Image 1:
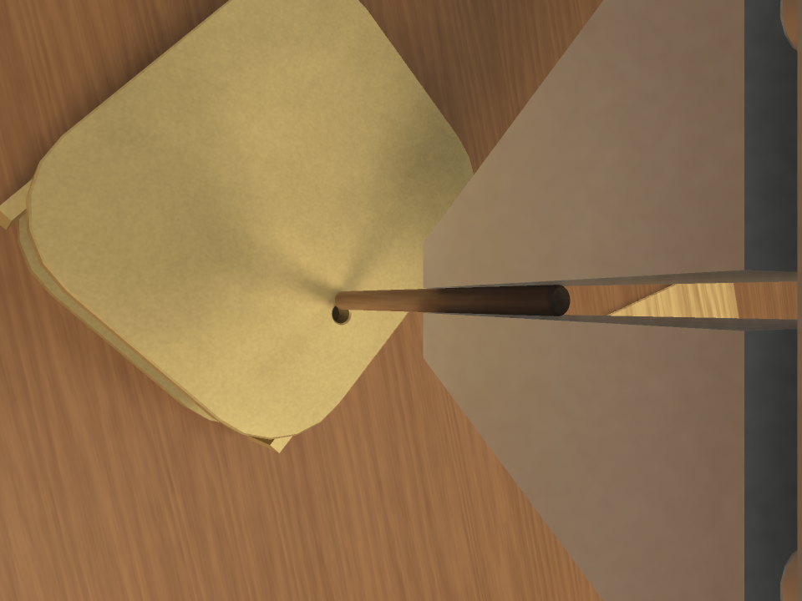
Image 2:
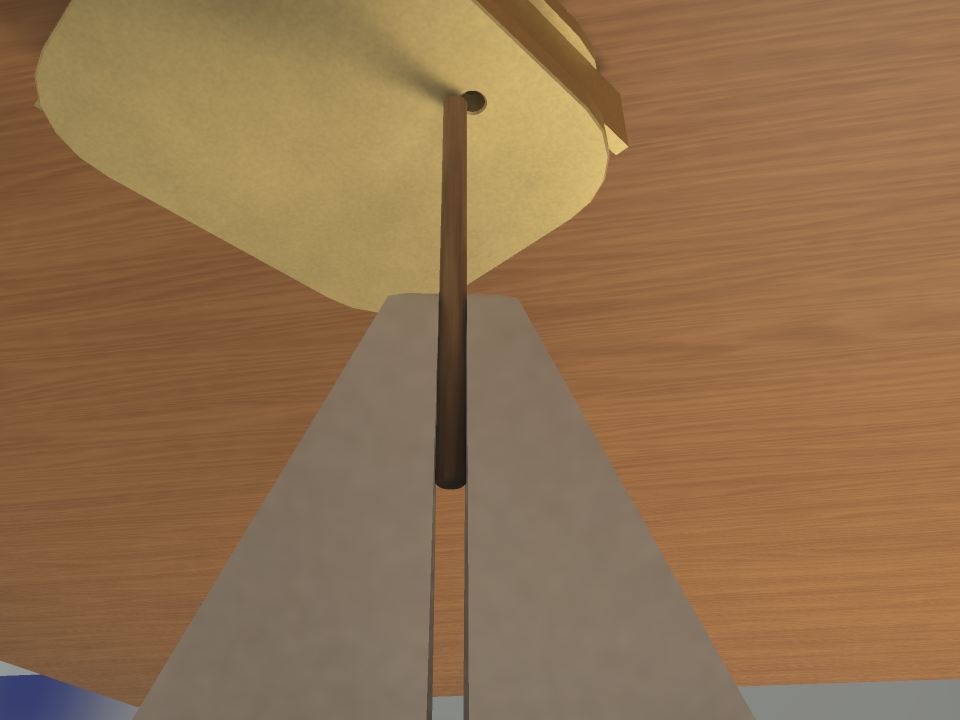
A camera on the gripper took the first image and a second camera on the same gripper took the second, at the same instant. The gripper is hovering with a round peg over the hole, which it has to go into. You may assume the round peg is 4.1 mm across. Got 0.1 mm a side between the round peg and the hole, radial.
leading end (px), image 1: (342, 300)
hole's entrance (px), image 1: (341, 313)
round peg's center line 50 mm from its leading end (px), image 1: (472, 300)
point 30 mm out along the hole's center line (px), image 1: (420, 314)
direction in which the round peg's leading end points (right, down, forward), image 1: [-0.49, 0.00, 0.87]
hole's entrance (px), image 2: (472, 102)
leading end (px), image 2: (455, 102)
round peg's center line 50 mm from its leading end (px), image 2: (452, 354)
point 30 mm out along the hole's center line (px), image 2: (470, 228)
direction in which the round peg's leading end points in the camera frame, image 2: [-0.01, -0.88, 0.48]
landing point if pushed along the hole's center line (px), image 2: (455, 101)
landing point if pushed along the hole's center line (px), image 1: (341, 300)
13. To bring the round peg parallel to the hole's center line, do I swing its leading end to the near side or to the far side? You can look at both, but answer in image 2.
far side
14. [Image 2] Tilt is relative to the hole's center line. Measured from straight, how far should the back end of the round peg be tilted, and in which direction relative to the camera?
5.5°, toward the camera
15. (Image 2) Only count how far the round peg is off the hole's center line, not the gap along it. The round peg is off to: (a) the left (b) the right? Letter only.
a
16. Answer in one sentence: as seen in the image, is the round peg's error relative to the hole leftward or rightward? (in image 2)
Its error is leftward.
